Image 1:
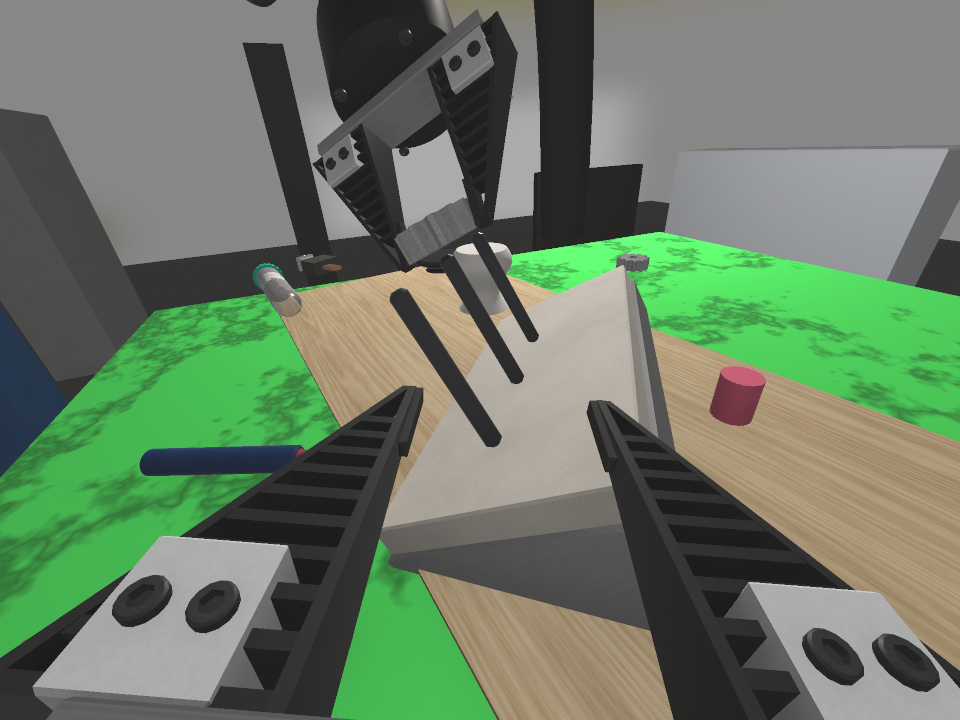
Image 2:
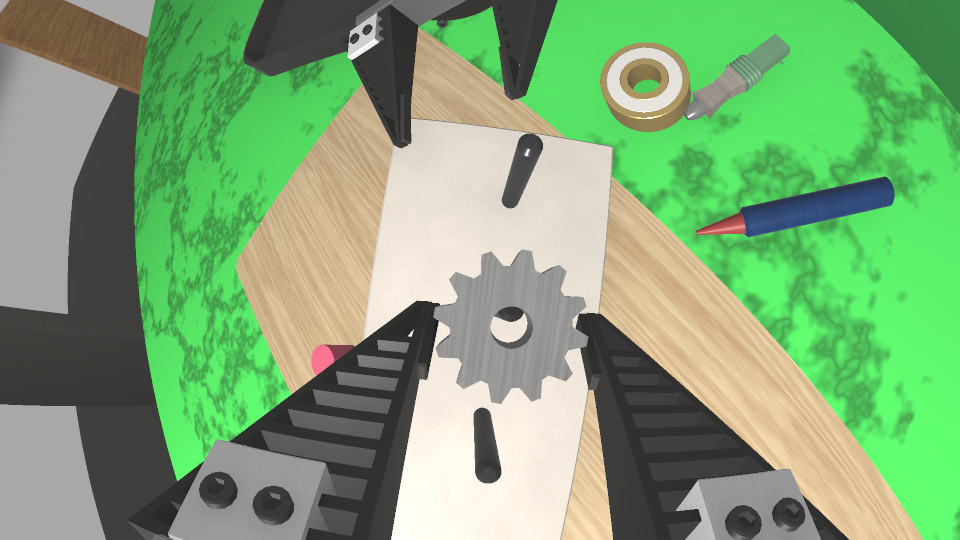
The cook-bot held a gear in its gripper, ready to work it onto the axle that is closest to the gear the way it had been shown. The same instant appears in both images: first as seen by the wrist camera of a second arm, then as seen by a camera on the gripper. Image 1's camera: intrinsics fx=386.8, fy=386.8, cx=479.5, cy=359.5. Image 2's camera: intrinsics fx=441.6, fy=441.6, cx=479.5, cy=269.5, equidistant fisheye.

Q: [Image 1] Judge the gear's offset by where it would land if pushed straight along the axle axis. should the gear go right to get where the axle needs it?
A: no

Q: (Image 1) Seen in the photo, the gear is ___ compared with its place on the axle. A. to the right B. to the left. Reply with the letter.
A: A

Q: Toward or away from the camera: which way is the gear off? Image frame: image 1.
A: Away from the camera

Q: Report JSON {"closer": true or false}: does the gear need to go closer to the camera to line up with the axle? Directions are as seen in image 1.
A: {"closer": true}

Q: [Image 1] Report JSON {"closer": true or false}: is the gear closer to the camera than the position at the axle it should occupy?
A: {"closer": false}

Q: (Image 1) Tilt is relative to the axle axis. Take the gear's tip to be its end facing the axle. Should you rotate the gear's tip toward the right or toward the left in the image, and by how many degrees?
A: Toward the right, 2°

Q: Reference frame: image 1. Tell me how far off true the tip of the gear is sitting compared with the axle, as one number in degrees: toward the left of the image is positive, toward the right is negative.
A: 2°

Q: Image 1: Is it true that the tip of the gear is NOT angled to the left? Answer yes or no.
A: no

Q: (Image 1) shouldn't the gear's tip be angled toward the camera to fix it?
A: no
